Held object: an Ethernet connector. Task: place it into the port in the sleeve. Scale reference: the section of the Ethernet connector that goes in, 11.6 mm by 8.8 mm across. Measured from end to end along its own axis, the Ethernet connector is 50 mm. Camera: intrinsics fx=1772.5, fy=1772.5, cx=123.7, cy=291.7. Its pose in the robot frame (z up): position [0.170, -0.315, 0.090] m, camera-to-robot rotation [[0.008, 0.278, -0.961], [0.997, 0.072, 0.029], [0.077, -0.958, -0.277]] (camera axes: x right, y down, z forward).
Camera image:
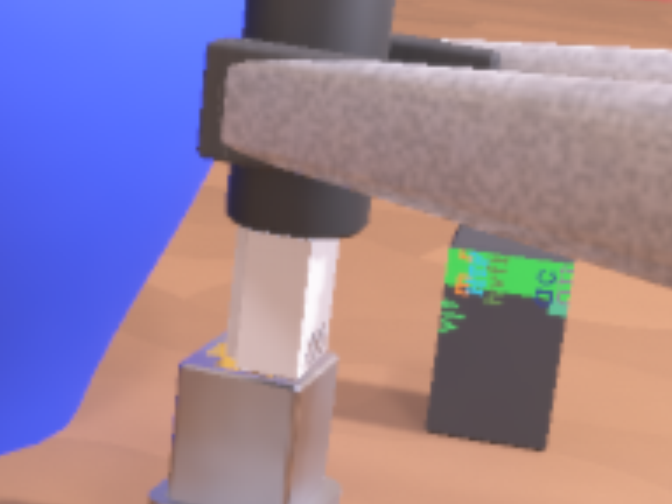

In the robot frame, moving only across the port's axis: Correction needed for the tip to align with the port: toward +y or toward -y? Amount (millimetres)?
-y, 0.9 mm
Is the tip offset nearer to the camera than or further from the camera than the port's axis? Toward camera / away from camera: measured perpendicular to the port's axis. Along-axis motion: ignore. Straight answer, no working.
nearer
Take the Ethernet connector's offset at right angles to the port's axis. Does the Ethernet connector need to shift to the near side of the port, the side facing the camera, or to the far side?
far
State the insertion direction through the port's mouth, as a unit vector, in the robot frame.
[0.00, 0.00, -1.00]
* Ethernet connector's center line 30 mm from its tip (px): (312,77)
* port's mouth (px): (260,357)
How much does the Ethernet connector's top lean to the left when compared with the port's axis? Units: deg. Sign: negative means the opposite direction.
0
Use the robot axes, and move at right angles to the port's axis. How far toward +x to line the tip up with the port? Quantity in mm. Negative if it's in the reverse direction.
-11.7
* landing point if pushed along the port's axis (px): (278,393)
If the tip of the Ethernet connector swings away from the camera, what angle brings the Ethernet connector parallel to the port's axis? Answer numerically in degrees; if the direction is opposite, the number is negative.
0
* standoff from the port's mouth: 3.6 mm
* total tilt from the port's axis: 0°
